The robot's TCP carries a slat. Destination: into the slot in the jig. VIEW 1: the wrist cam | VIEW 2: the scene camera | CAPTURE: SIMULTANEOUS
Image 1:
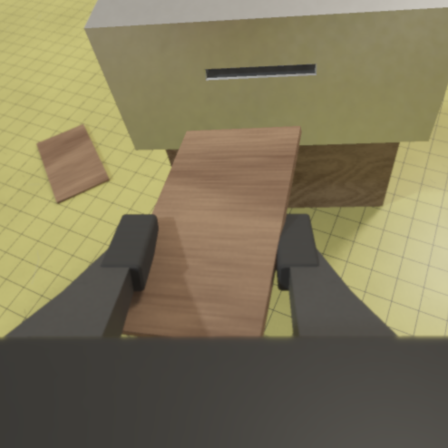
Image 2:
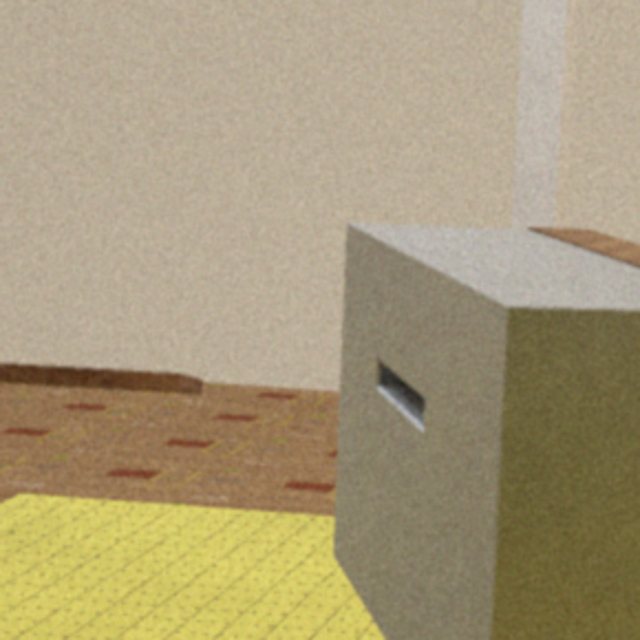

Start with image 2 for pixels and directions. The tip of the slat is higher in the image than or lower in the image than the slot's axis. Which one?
Higher
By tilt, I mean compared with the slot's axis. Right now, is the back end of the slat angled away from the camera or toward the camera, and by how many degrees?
Away from the camera, 9.2 degrees
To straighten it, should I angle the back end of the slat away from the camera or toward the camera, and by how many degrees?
Toward the camera, 9.2 degrees
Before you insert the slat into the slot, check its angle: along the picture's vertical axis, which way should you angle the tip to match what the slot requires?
Up
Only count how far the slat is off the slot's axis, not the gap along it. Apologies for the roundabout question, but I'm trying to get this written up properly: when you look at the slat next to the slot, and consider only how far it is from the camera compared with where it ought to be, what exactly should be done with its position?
Move it closer to the camera
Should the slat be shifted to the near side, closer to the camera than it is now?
Yes
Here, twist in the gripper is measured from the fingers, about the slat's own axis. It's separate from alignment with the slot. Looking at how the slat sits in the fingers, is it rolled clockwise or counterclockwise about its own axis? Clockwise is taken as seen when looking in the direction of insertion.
Counterclockwise
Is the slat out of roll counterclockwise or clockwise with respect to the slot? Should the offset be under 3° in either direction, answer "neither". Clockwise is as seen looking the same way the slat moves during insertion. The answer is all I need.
Counterclockwise
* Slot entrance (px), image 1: [260, 72]
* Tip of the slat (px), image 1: [242, 130]
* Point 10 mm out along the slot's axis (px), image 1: [259, 93]
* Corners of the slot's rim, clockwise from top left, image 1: [205, 70], [315, 64], [315, 74], [206, 79]
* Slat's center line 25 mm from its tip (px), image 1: [219, 202]
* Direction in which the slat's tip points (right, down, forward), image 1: [0.20, -0.76, 0.62]
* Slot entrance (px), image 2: [398, 392]
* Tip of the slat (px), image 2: [192, 384]
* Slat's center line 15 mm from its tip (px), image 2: [71, 377]
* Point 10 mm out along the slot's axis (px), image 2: [321, 391]
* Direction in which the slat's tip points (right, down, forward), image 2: [0.98, 0.06, 0.17]
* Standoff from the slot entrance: 25.8 mm
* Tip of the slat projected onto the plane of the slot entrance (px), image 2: [393, 386]
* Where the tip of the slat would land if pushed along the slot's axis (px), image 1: [246, 72]
